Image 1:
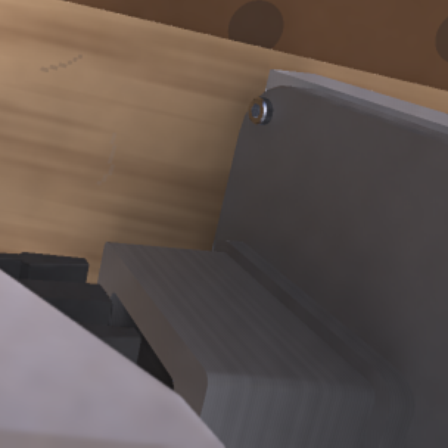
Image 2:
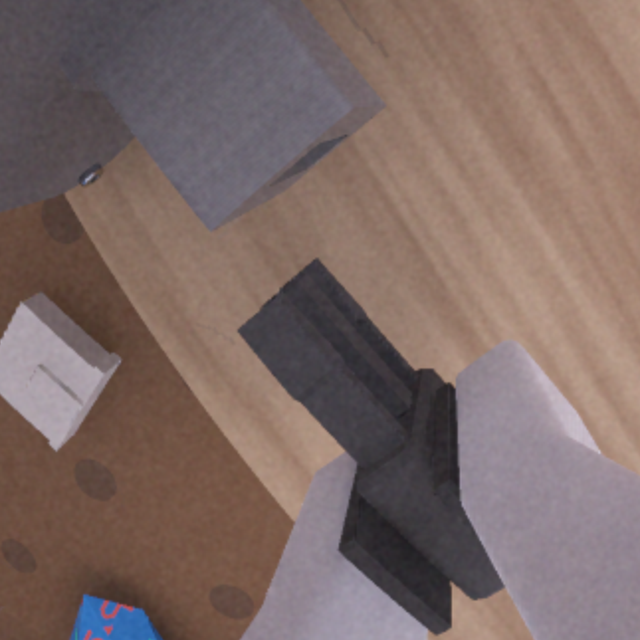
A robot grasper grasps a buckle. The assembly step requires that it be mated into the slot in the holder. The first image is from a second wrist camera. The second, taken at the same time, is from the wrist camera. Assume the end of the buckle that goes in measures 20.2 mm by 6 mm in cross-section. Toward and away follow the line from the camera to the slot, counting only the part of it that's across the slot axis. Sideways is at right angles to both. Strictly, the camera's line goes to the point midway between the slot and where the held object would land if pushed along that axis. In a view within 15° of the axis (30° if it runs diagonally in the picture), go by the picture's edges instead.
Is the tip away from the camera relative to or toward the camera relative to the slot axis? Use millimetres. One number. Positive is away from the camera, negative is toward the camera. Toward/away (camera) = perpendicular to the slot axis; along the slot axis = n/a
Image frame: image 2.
-4

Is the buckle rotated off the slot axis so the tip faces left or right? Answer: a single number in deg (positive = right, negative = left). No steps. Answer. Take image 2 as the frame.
0

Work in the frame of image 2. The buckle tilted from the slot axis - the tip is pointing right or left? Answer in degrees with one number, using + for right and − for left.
0

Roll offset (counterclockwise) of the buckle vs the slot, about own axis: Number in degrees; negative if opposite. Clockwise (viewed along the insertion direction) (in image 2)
1

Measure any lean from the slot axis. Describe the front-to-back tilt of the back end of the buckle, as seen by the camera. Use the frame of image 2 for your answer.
Leaning toward the camera

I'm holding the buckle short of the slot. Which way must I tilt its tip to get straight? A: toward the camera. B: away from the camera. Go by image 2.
A

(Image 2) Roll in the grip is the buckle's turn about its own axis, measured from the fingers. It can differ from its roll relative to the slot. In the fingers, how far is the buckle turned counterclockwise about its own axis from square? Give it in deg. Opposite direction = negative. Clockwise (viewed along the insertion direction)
0

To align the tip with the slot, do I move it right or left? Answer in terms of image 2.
right

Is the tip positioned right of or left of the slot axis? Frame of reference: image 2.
left
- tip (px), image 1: (105, 313)
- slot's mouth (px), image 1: (135, 352)
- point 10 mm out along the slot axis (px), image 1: (68, 347)
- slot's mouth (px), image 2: (312, 158)
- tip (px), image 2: (280, 290)
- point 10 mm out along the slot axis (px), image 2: (366, 223)
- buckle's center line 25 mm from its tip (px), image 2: (426, 452)
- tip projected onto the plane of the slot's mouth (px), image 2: (226, 225)
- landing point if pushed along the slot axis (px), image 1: (175, 319)
